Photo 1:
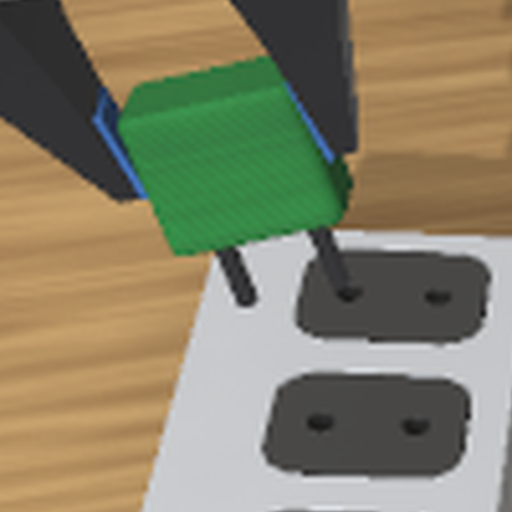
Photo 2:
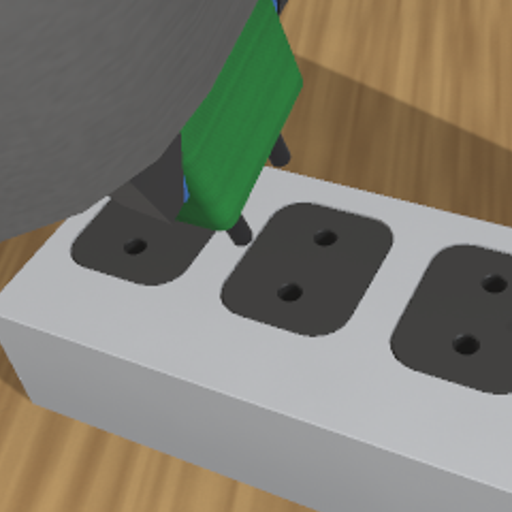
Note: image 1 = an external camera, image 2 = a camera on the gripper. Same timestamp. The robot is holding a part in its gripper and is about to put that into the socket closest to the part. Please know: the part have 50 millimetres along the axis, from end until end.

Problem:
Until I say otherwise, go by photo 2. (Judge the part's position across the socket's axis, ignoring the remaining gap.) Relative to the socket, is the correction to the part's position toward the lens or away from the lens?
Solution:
Away from the lens
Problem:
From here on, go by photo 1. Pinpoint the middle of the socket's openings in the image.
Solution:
(368, 423)
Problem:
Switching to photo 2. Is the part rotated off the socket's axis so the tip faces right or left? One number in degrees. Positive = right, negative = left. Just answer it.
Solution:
+11
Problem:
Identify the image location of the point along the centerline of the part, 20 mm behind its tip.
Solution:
(231, 140)
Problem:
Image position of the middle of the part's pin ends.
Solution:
(262, 198)
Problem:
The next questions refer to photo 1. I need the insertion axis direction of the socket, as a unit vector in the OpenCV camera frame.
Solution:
[-0.07, 0.86, 0.50]
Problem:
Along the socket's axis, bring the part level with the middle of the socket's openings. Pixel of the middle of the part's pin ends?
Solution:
(299, 420)
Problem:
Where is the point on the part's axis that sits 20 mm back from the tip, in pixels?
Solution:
(261, 211)
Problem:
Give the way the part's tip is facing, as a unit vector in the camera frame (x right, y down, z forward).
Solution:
[0.23, 0.85, 0.47]
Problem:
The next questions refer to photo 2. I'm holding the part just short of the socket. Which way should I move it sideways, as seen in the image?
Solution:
Right.
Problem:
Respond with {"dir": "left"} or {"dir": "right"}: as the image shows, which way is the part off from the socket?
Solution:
{"dir": "left"}
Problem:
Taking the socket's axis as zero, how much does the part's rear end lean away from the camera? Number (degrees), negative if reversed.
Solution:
-14
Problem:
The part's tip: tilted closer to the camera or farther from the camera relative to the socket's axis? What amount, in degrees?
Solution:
14° farther
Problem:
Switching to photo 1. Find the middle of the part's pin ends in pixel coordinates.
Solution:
(294, 293)
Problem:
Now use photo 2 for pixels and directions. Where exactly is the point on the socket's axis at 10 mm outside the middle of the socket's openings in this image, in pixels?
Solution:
(304, 233)
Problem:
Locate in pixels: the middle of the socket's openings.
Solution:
(308, 264)
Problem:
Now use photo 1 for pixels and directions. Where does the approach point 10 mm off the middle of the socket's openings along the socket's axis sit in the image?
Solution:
(367, 385)
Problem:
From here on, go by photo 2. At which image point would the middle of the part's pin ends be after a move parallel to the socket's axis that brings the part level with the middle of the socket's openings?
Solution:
(281, 305)
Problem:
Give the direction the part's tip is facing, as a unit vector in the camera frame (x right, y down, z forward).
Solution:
[0.21, 0.43, 0.88]
